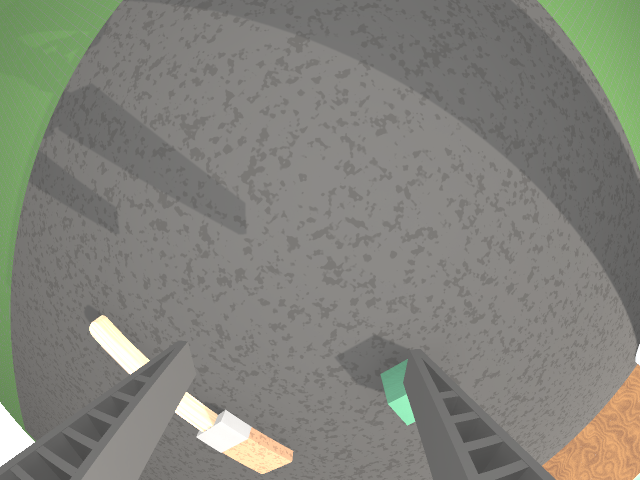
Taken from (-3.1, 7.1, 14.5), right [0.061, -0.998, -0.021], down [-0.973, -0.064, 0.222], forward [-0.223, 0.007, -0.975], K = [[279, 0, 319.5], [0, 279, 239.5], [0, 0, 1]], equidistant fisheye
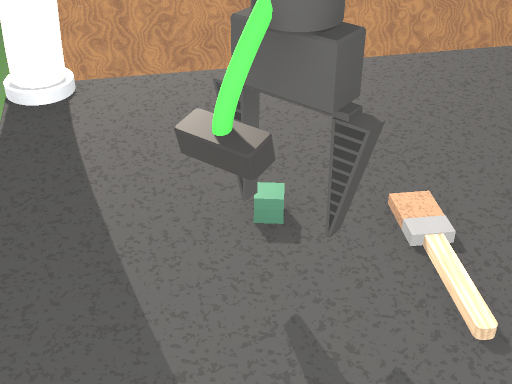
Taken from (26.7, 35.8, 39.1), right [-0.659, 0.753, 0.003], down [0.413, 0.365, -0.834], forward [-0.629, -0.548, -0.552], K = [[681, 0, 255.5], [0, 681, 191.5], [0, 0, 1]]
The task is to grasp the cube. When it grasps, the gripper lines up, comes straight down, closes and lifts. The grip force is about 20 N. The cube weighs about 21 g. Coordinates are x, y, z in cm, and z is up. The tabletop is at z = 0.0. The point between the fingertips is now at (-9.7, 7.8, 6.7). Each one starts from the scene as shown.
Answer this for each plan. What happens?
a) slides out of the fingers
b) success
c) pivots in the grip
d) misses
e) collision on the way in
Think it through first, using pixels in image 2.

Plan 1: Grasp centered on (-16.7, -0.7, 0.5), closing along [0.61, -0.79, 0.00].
Open fingertips: (226, 199) and (305, 202)
Their height above the table: 0.5 cm
Way in: clear.
The fingers overlap it by 2.4 cm from their tips.
Width at the pads: 2.8 cm
Once gripped, the pads press on it head-on.
Weight: about 21 g
Center of mass: (269, 202), 1.3 cm horizontally from the middle of where it's gripped
The pads can hold that.
Answer: b

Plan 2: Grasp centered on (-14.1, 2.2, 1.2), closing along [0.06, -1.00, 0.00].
Open fingertips: (239, 202) and (306, 233)
Their height above the table: 1.2 cm
Way in: clear.
The fingers overlap it by 1.7 cm from their tips.
They meet a corner or a slope.
That's too steep for friction to hold.
Answer: a

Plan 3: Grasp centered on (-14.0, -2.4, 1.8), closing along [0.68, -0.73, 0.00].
Open fingertips: (194, 195) and (276, 194)
Their height above the table: 1.8 cm
Way in: a finger hits the cube at (280, 183).
Answer: e

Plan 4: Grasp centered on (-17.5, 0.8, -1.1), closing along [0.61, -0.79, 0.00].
Open fingertips: (243, 214) and (321, 217)
Their height above the table: -1.1 cm
Way in: a finger hits the table at (238, 210).
Answer: e

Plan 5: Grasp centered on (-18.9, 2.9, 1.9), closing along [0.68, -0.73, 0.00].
Open fingertips: (268, 193) and (349, 192)
Their height above the table: 1.9 cm
Way in: a finger hits the cube at (268, 182).
Answer: e
